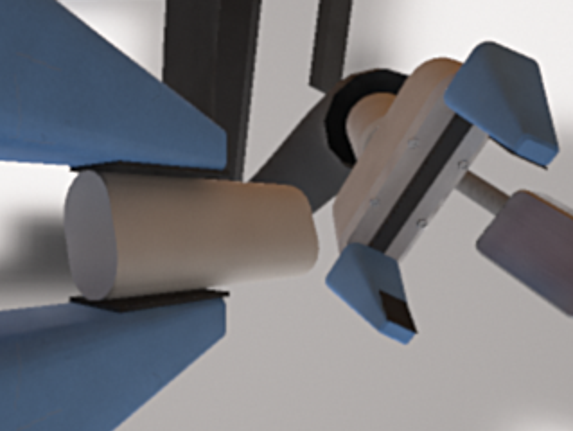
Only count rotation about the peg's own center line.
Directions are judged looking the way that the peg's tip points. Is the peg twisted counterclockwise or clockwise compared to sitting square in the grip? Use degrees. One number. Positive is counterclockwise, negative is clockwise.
16
